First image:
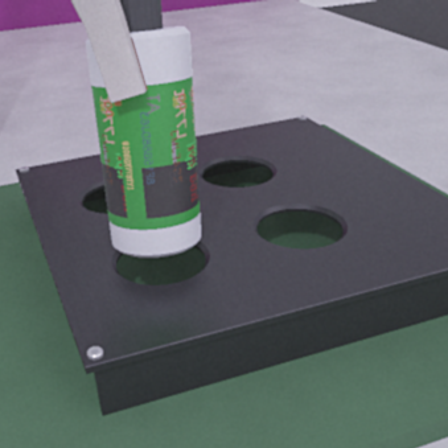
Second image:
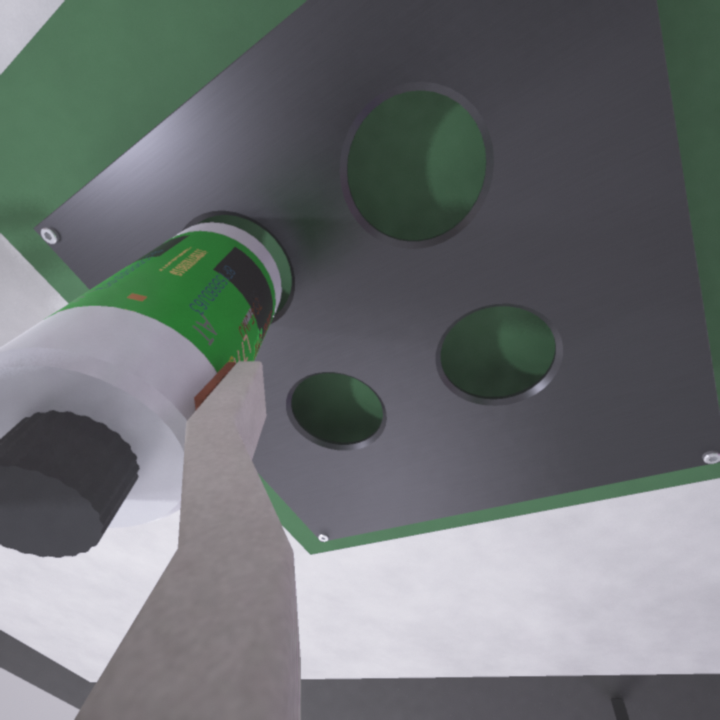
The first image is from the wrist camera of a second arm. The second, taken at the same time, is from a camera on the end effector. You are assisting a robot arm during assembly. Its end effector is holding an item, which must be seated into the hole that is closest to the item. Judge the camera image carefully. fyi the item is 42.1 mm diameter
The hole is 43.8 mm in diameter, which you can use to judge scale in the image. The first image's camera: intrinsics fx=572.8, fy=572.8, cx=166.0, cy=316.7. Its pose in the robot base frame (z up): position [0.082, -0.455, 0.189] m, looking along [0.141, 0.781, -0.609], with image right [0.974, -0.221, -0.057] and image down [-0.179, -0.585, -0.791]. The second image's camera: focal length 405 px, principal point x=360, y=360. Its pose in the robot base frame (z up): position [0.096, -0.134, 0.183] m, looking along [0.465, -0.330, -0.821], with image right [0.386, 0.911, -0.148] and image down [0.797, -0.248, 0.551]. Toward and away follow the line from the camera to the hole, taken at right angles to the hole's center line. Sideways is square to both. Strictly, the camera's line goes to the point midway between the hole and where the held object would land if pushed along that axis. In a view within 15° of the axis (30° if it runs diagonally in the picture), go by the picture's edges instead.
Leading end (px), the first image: x=157, y=241
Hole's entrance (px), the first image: x=160, y=257
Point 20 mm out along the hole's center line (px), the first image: x=157, y=220
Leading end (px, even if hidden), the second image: x=224, y=280
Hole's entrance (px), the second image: x=234, y=274
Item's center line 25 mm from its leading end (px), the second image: x=201, y=308
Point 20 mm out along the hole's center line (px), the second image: x=211, y=296
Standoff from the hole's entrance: 9 mm
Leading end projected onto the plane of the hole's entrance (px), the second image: x=234, y=271
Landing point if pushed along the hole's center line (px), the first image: x=158, y=257

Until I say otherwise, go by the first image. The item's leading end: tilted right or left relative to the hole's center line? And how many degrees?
1 deg right

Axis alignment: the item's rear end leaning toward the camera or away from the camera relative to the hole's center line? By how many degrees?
9 deg away
